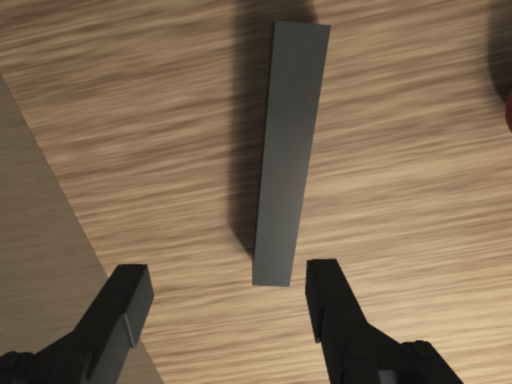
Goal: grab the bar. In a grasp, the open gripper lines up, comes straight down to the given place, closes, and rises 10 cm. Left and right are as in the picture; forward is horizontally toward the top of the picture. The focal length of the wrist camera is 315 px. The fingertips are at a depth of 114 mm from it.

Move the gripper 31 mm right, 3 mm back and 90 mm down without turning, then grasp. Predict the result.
The fingers miss it, and close on air.

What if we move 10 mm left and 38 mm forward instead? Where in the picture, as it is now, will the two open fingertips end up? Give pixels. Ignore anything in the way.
(99, 187) and (280, 182)

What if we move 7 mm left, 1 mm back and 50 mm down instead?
(164, 212) and (275, 210)

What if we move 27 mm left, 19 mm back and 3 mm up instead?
(86, 325) and (233, 321)

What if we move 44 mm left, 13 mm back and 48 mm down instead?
(95, 235) and (204, 232)
